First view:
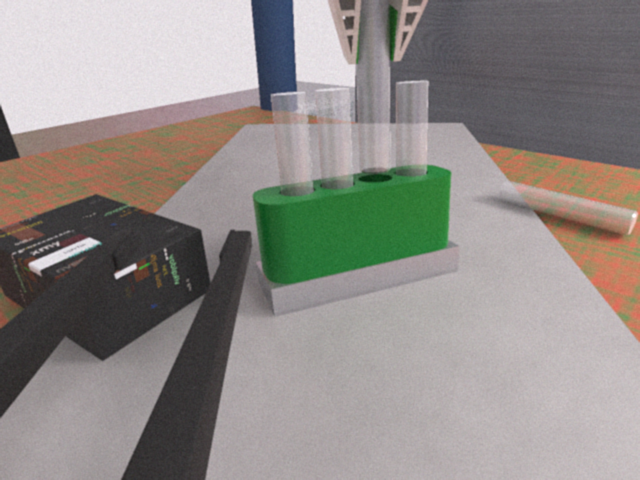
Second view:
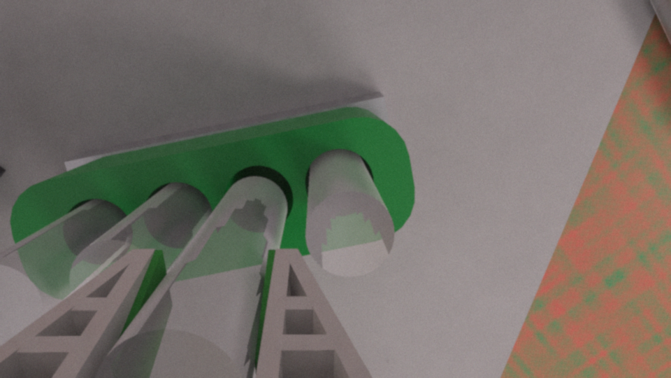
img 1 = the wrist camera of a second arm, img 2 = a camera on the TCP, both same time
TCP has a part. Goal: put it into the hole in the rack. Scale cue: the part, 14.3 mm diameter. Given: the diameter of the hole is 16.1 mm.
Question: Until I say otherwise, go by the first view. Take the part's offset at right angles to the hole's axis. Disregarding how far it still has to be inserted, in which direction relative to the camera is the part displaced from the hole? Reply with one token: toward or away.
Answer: toward

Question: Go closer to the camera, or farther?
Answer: Farther.
